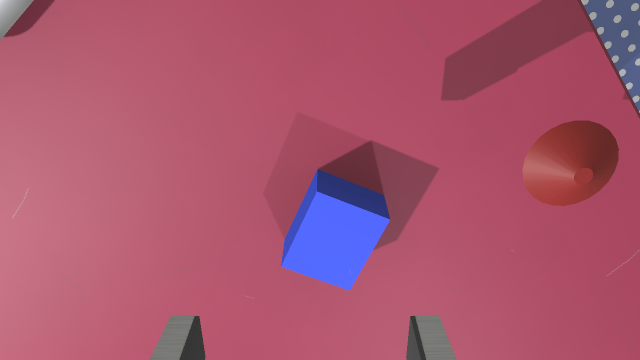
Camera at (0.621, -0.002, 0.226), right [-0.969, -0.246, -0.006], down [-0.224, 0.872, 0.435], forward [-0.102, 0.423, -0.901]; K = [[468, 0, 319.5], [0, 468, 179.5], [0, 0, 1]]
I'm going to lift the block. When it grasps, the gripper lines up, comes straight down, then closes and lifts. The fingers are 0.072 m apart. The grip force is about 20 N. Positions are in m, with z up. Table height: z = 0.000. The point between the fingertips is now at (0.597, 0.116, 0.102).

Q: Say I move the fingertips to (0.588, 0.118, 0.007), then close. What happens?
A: It's held firmly, and lifts cleanly.
